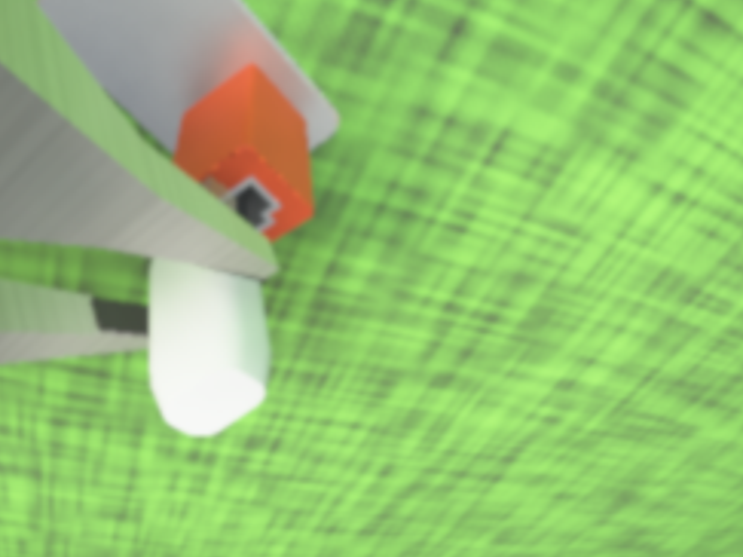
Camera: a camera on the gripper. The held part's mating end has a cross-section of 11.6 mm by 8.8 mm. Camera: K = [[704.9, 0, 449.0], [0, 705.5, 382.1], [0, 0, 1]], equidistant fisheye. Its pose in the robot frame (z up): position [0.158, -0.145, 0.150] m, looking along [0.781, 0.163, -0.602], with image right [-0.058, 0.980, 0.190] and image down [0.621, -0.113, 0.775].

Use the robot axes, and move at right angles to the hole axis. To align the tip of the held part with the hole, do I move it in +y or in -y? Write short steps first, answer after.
Move right ≈ 7.7 mm, along [0.22, 0.97, 0.00]
Move away from the camera ≈ 4.1 mm, along [0.97, -0.22, 0.00]
y: 7.7 × 0.97 + 4.1 × -0.22 = 6.6 mm
Answer: +y
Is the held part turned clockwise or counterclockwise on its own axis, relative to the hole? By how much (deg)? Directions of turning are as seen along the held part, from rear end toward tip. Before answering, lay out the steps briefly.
Across its tip, its midline runs from (177, 221) to (222, 184)
Matched to the hole, that would run from (177, 221) to (222, 185)
So it's rolled about 1° counterclockwise
Answer: counterclockwise, 1°
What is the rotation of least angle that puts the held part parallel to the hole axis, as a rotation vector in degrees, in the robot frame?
[6, 0, 0]
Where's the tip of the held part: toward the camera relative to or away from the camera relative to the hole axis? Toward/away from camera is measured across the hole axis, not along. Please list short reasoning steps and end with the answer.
Tip at (199, 203), hole at (239, 210)
Gap along the axis ≈ 4.0 mm
Pushed straight in, it lands at (200, 190)
Its miss has a component of 17.2 px toward the camera
Scale that way ≈ 4.2 px/mm
Offset = 17.2 / 4.2 = 4.1 mm
Answer: toward
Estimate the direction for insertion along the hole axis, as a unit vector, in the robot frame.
[0.00, 0.00, -1.00]
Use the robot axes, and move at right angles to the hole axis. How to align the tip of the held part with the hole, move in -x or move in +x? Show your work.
Move right ≈ 7.7 mm, along [0.22, 0.97, 0.00]
Move away from the camera ≈ 4.1 mm, along [0.97, -0.22, 0.00]
x: 7.7 × 0.22 + 4.1 × 0.97 = 5.7 mm
Answer: +x
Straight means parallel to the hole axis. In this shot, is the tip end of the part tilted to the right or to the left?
It's tilted to the left.
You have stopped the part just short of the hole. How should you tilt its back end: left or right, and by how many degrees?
Left, 5°
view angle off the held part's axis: 36°
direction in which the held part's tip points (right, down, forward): [-0.28, -0.76, 0.58]
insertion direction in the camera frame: [-0.19, -0.78, 0.60]
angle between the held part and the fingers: 64°
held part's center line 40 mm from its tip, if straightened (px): (184, 370)
